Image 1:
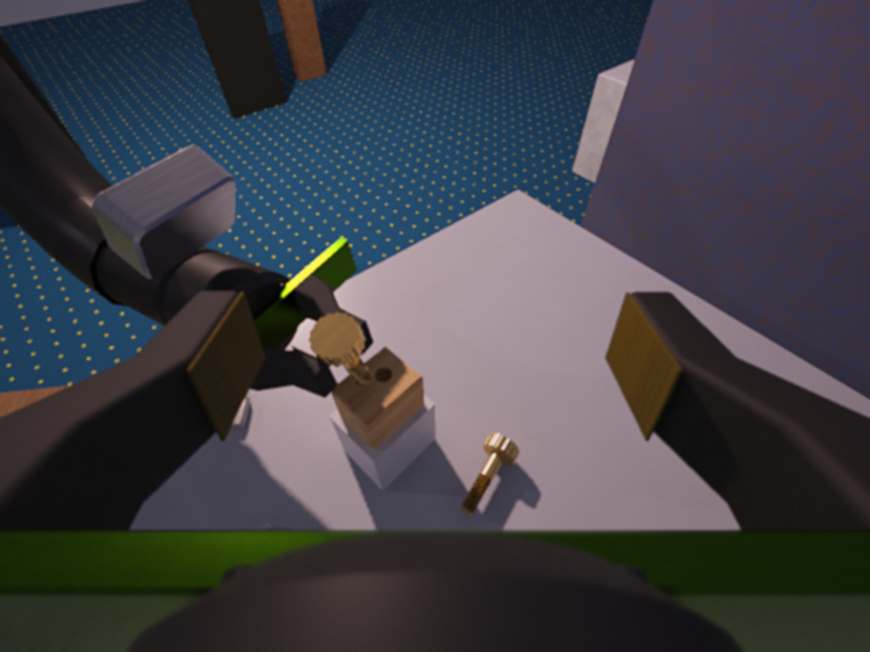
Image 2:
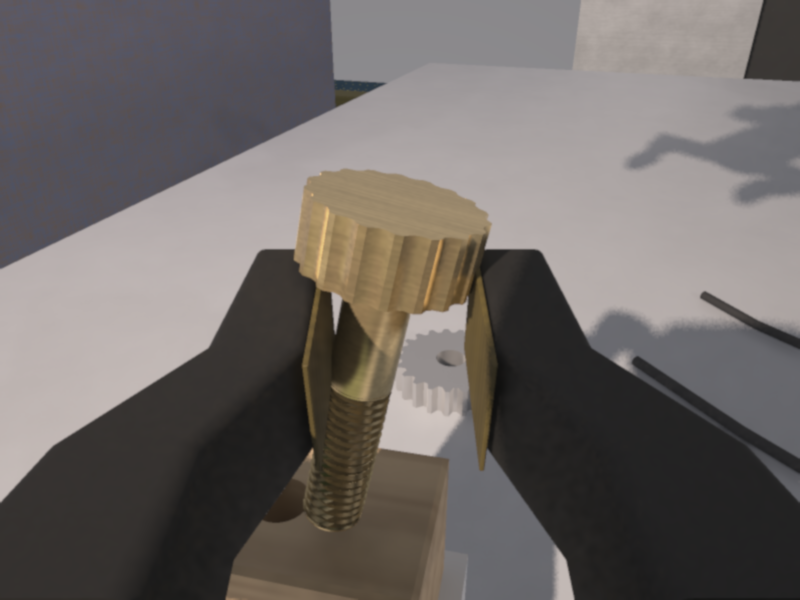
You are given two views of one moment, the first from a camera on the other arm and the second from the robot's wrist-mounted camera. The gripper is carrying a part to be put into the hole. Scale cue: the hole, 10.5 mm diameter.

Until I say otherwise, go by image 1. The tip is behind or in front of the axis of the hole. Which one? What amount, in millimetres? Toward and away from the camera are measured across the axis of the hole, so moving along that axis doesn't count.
1.9 mm in front
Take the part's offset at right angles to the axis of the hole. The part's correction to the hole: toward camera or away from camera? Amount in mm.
Away from camera, 1.9 mm.
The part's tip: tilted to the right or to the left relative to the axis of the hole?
right
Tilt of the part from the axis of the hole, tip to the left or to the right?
right
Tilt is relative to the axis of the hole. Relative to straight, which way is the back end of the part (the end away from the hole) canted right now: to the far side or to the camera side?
Camera side
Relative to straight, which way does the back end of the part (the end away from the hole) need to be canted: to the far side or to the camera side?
Far side
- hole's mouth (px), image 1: x=383, y=374
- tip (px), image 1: x=362, y=377
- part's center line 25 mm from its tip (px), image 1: x=351, y=360
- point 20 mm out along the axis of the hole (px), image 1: x=379, y=355
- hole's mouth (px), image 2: x=280, y=499
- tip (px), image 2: x=332, y=509
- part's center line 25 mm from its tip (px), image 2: x=358, y=387
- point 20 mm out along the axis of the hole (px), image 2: x=269, y=410
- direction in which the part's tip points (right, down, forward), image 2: [-0.20, 0.87, 0.45]
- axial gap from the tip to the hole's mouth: 4.8 mm
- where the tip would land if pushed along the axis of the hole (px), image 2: x=334, y=529
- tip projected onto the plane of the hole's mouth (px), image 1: x=363, y=382
